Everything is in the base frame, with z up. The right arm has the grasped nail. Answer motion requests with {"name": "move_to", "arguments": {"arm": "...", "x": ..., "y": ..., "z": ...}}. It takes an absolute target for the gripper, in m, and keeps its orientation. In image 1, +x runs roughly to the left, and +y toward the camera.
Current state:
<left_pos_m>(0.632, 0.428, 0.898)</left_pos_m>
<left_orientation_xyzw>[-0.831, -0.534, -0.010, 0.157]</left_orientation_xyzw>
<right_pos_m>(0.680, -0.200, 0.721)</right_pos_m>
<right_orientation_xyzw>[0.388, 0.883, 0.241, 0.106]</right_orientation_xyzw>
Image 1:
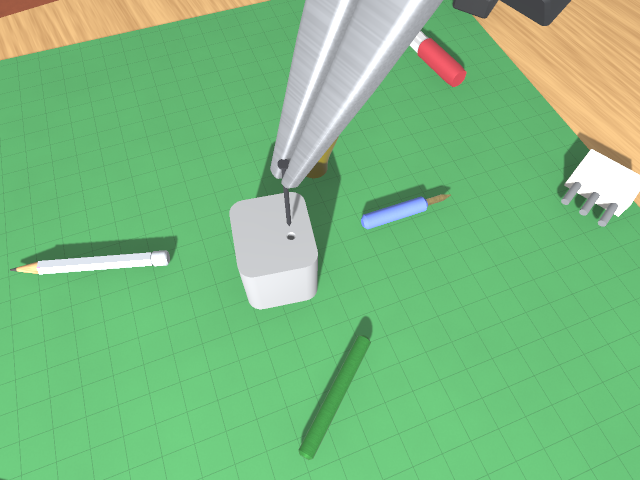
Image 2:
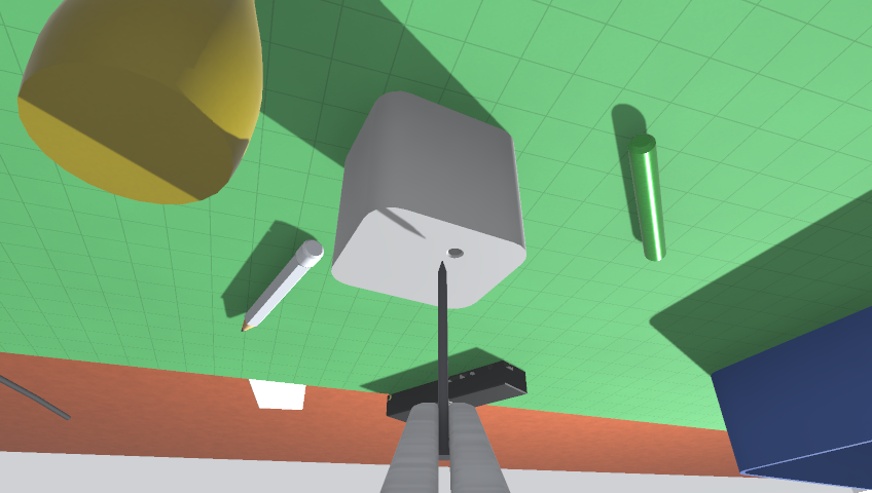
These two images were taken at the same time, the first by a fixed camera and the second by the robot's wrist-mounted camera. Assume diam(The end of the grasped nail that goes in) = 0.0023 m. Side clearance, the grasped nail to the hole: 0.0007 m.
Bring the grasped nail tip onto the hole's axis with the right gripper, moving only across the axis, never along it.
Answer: {"name": "move_to", "arguments": {"arm": "right", "x": 0.679, "y": -0.196, "z": 0.721}}
